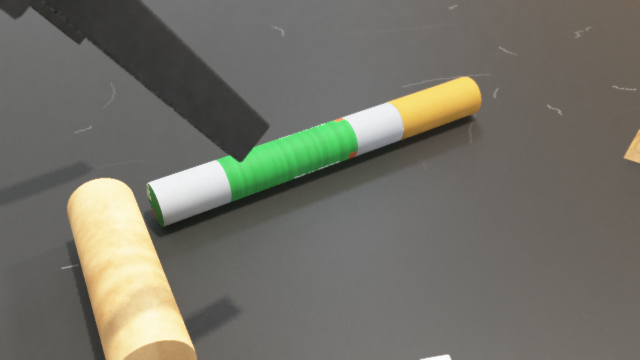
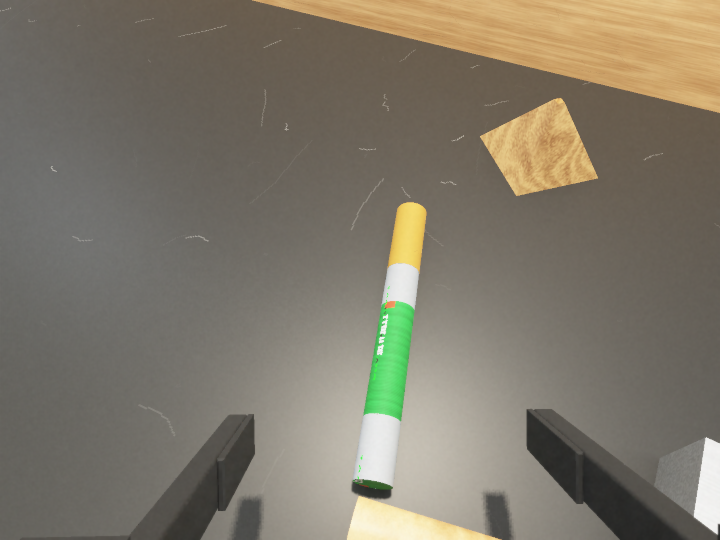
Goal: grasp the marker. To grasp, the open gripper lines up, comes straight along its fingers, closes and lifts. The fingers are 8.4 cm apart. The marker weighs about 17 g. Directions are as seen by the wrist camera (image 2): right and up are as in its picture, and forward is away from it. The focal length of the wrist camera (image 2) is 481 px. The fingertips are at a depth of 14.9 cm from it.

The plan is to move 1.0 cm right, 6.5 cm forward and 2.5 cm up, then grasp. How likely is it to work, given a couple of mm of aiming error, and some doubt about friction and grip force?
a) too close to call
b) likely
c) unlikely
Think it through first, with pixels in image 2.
Open fingertips: (310, 328) and (499, 324)
Their height above the table: 1.8 cm
Way in: clear.
The fingers overlap it by 0.2 cm from their tips.
They meet a corner or a slope.
That's too steep for friction to hold.
Answer: c

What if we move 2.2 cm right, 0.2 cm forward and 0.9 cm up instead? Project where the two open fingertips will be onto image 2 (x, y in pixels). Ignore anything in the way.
(326, 404) and (594, 399)

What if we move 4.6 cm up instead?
(254, 285) and (526, 281)

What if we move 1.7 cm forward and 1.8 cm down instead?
(265, 469) and (509, 464)

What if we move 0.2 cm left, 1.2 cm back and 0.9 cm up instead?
(239, 417) and (534, 412)

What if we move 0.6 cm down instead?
(254, 453) and (526, 448)

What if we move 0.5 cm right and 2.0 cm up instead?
(269, 369) and (541, 364)
